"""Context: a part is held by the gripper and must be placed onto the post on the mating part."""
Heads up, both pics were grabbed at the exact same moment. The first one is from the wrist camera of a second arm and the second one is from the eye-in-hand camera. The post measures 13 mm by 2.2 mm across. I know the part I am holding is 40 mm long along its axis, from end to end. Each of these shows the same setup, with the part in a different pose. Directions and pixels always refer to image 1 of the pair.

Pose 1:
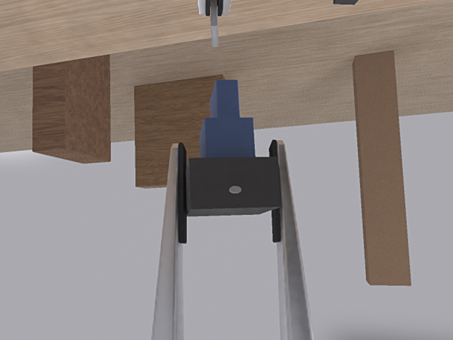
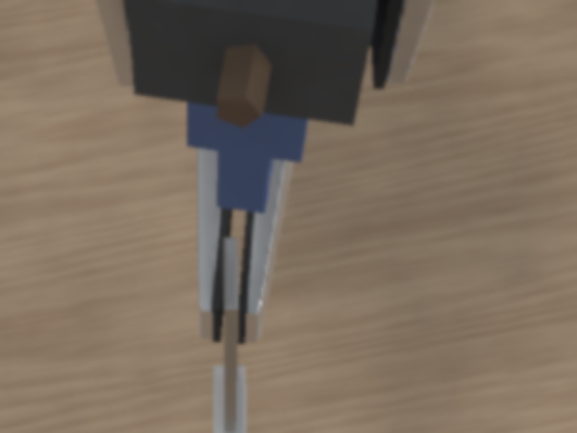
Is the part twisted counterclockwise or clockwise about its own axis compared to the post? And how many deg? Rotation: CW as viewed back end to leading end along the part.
Clockwise, 9°
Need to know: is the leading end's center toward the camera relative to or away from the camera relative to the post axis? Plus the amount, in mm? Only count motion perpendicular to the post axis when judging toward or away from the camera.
Toward, 4.6 mm
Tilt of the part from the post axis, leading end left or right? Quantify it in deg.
Left, 1°
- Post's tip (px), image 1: (214, 38)

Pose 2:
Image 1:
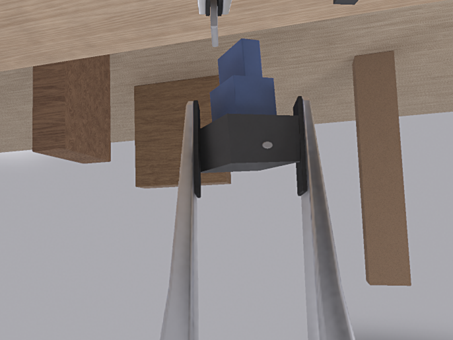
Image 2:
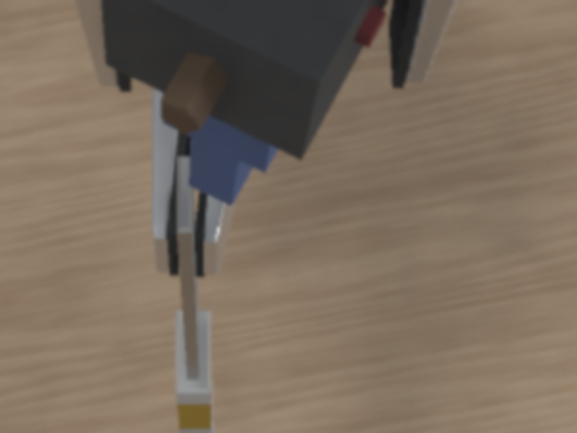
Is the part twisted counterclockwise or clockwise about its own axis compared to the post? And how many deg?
Clockwise, 27°
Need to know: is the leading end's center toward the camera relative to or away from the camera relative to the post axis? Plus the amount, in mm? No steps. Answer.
Toward, 2.7 mm
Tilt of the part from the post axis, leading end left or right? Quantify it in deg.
Left, 3°
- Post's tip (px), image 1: (214, 38)
